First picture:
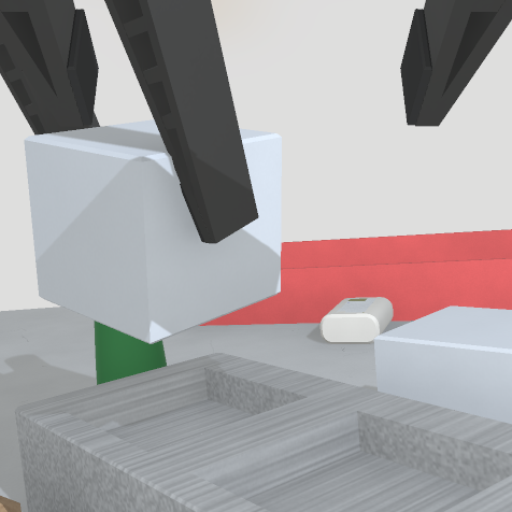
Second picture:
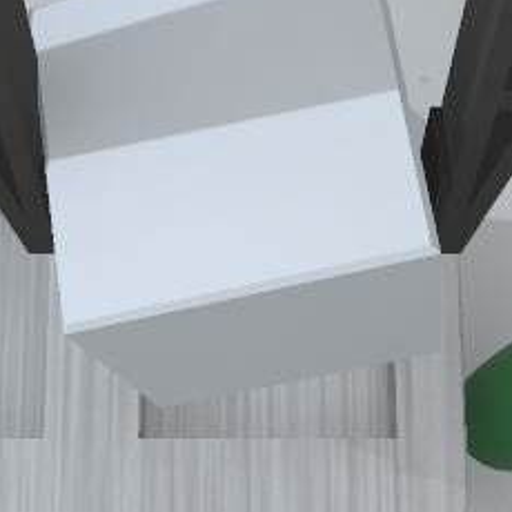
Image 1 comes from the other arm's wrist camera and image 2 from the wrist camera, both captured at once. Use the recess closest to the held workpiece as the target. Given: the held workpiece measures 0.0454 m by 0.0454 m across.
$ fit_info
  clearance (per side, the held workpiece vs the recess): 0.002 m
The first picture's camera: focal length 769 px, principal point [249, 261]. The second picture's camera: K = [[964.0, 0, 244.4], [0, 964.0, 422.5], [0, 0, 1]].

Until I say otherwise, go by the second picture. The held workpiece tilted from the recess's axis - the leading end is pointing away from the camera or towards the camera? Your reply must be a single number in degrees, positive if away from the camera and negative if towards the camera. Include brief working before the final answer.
Leading end at [275, 250]
30 mm back along its center line: [239, 168]
If it were straight, that would be at [282, 176]
The difference has a component of 5.9 px away from the camera
At about 7.06 px/mm, that's 5.9 / 7.06 = 0.8 mm
Its top leans asin(0.8 / 30) = 2° that way, so its leading end points towards the camera
Final answer: -2
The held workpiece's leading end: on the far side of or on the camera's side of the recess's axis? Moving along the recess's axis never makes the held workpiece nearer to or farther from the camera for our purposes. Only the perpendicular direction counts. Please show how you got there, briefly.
The second picture: leading end at [275, 250], recess at [267, 313]
The first picture: leading end at [160, 297], recess at [180, 403]
Let g be the gap along the axis, d the offset away from the second picture's camera, and s the offset to the right in the second picture
s ≈ 0.5 mm
In the second picture it looks 10.3 mm out along the axis: 0.27 g + 0.96 d = 10.3
In the first picture it looks 28.3 mm out along the axis: 0.95 g - 0.13 d + 0.27 s = 28.3
Solving: g = 30.0 mm, d = 2.3 mm
Final answer: Far side
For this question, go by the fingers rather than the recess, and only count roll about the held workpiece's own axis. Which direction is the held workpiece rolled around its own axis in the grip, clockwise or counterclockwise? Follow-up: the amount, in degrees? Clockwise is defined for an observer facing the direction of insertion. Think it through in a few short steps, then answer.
Across its leading end, its midline runs from [149, 278] to [407, 221]
Square in the fingers, that would run from [148, 260] to [409, 240]
So it's rolled about 9° counterclockwise
Final answer: 9° counterclockwise
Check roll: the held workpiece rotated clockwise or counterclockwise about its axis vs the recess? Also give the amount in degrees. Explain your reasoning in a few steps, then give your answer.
Across its leading end, its midline runs from [149, 278] to [407, 221]
Matched to the recess, that would run from [148, 259] to [409, 241]
So it's rolled about 9° counterclockwise
Final answer: 9° counterclockwise
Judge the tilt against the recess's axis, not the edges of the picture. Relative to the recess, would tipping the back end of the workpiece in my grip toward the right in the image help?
Yes
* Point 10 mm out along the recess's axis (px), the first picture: [177, 367]
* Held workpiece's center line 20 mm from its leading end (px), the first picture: [157, 224]
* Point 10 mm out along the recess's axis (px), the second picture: [268, 298]
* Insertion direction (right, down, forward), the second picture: [0.00, 0.16, 0.99]
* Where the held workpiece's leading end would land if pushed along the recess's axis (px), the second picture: [270, 301]
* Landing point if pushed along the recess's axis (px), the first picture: [172, 404]
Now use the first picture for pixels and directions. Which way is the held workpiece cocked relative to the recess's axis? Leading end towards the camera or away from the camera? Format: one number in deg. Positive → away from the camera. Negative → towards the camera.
+11
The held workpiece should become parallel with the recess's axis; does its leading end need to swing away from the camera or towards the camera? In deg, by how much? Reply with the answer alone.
11° towards
